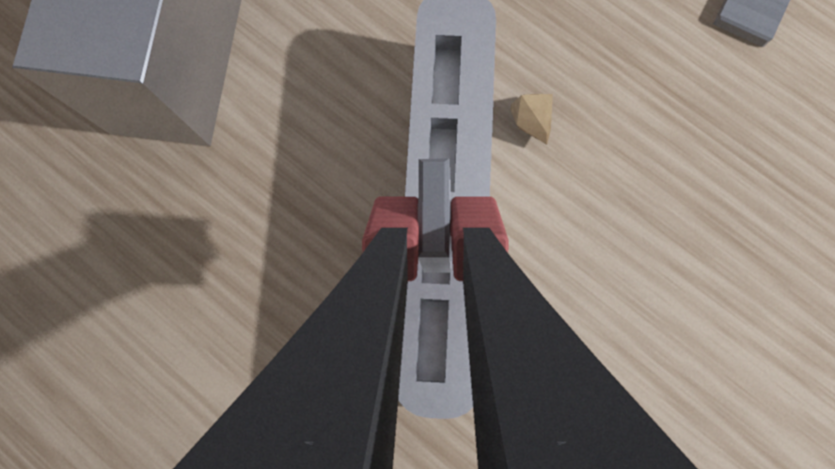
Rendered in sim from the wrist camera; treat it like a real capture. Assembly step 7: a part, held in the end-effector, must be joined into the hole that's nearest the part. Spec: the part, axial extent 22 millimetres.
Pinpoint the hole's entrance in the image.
[437, 244]
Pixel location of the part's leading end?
[437, 230]
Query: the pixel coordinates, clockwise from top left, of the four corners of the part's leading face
[428, 193], [446, 193], [446, 268], [428, 268]
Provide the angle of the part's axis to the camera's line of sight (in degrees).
11
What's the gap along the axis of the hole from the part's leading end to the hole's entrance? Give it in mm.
Unclear when looking along the axis: about 9 to 25 mm. A side view would help.
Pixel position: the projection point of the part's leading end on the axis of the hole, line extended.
[438, 226]
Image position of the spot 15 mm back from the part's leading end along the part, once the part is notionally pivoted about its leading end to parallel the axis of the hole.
[437, 214]
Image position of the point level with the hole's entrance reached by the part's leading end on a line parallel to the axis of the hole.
[437, 247]
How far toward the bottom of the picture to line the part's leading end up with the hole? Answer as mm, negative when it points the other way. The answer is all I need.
-0.9
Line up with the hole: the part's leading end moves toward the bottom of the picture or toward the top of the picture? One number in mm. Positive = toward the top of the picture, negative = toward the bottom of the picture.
0.9
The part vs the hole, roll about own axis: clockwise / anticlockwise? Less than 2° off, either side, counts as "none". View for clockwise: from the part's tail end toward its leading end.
Anticlockwise
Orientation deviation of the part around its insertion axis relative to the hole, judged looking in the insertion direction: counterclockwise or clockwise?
counterclockwise
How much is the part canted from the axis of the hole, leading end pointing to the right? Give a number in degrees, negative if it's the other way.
2
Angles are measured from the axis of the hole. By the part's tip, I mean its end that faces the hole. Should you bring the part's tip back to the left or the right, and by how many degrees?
The left, 2°
